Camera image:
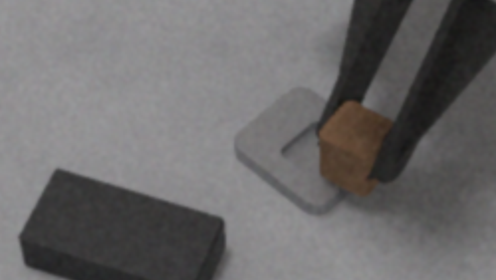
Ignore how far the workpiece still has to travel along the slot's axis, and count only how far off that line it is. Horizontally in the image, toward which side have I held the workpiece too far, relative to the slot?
The right.

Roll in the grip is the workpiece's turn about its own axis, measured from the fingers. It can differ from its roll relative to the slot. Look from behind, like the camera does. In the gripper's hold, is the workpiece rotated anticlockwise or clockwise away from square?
It's rotated anticlockwise by 9 degrees.

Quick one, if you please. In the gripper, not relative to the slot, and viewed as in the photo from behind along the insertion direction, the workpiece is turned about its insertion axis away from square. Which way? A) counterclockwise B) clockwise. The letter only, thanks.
A

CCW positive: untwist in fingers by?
-9°

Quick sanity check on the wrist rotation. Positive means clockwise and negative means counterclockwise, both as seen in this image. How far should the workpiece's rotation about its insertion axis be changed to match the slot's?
9°

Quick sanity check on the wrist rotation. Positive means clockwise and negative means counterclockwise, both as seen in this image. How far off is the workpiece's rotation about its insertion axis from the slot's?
-9°

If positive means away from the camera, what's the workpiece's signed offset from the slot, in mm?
-8 mm

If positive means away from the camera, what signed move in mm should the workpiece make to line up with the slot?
+8 mm
